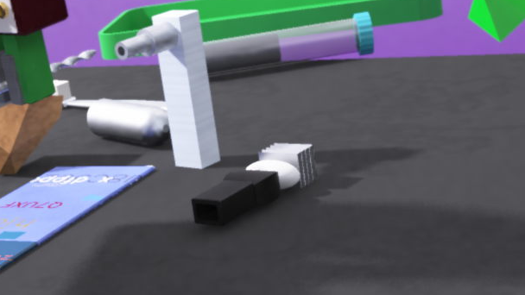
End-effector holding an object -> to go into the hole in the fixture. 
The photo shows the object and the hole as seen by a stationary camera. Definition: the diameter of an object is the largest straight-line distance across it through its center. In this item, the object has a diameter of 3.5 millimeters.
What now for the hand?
Move the object 0.0026 m toward the bottom of the picture. Then push it straight in.
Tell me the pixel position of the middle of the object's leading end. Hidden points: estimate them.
(93, 53)
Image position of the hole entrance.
(121, 51)
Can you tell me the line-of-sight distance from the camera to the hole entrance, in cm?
48.2 cm
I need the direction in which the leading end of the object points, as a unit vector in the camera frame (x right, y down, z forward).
[0.71, -0.36, 0.61]
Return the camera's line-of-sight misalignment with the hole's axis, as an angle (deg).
48 degrees
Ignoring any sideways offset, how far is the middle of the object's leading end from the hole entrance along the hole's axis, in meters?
0.0141 m
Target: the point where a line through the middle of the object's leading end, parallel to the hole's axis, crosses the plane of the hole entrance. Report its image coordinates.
(119, 44)
